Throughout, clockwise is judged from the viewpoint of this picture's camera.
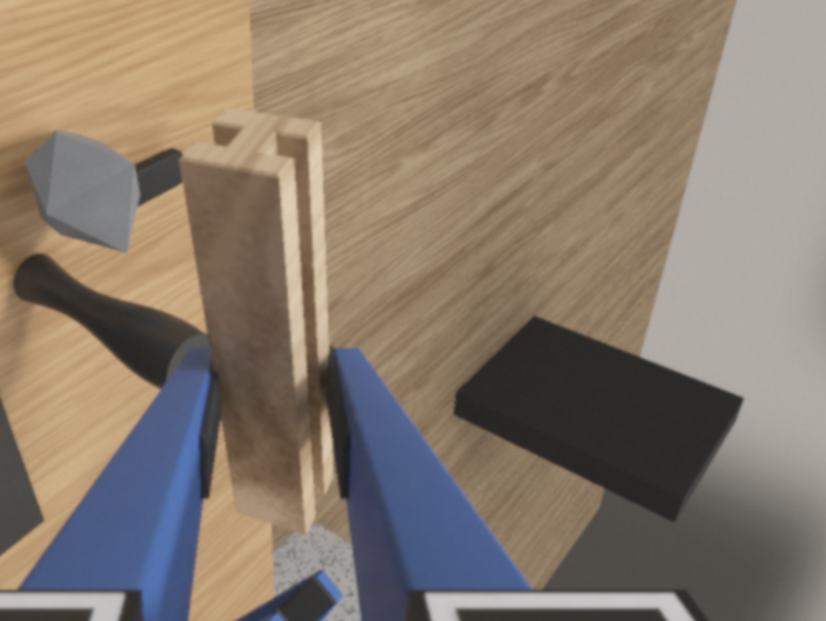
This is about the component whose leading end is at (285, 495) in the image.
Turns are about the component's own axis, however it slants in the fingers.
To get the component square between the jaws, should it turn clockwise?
No

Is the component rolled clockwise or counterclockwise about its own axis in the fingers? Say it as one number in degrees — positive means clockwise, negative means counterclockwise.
23
